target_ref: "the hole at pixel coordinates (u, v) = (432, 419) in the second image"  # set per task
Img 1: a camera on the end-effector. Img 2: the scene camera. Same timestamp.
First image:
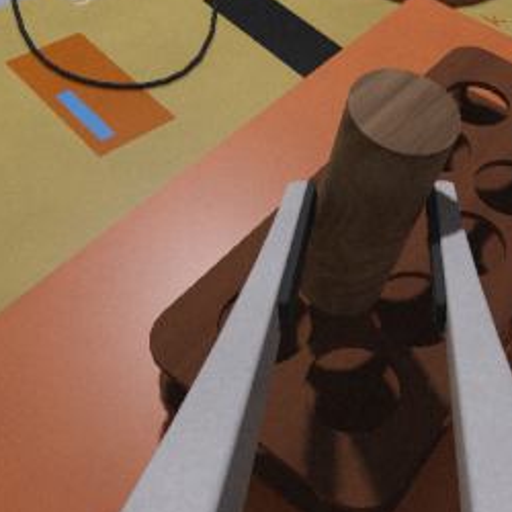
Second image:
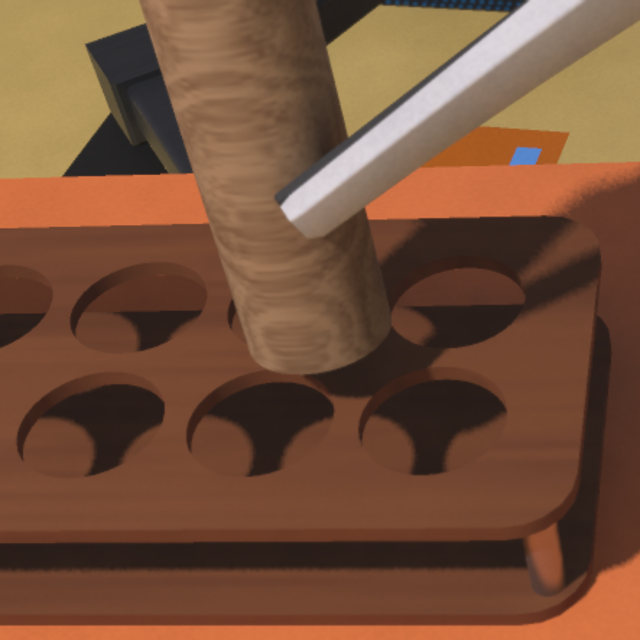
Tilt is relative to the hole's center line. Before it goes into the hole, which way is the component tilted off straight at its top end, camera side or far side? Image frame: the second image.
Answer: Far side
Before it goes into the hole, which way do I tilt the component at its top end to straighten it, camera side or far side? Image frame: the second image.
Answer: Camera side
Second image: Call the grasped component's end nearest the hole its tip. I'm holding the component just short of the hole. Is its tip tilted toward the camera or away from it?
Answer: Toward the camera.
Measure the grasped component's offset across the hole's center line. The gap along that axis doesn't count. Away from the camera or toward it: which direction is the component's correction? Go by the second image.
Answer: Toward the camera.
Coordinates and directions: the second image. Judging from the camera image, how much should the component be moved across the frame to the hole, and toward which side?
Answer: 12 mm toward the right
